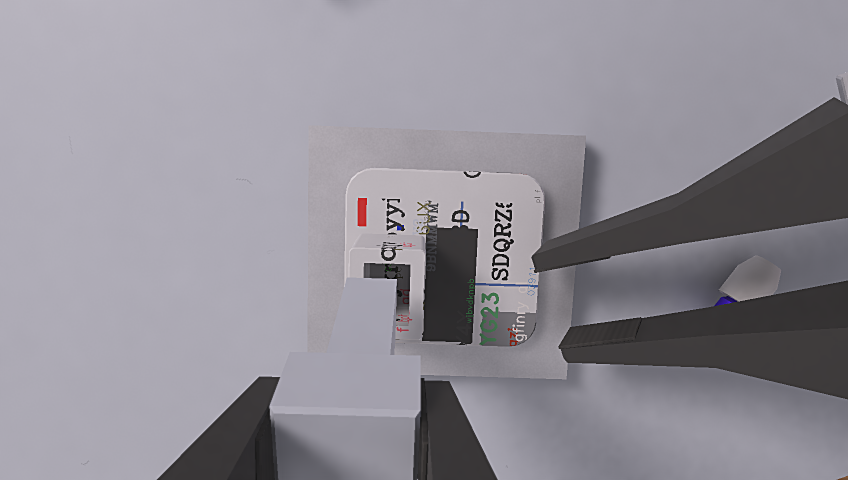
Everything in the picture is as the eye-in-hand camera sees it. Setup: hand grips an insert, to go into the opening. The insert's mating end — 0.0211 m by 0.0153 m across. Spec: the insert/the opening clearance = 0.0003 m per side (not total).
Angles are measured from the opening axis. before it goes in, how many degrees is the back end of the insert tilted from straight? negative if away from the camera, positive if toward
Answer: -12°
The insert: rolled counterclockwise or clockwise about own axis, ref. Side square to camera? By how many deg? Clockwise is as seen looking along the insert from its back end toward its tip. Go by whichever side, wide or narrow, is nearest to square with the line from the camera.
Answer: 8 degrees counterclockwise
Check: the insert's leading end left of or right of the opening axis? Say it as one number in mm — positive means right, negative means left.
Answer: -4
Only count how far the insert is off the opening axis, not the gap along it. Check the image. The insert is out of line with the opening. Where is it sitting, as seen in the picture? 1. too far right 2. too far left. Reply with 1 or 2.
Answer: 2
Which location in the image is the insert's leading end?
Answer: (371, 308)
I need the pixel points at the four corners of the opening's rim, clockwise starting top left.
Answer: (363, 262), (410, 264), (408, 326), (362, 324)
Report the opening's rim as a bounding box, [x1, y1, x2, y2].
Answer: [362, 262, 410, 326]
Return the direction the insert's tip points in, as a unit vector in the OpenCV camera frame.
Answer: [0.00, -0.37, 0.93]
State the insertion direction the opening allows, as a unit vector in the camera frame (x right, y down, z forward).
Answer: [-0.01, -0.17, 0.99]
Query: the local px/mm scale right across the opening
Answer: 2.9
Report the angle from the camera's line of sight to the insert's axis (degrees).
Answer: 29
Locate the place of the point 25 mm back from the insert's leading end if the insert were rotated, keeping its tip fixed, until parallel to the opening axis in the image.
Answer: (364, 334)
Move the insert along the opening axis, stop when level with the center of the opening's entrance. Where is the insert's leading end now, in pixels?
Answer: (375, 294)
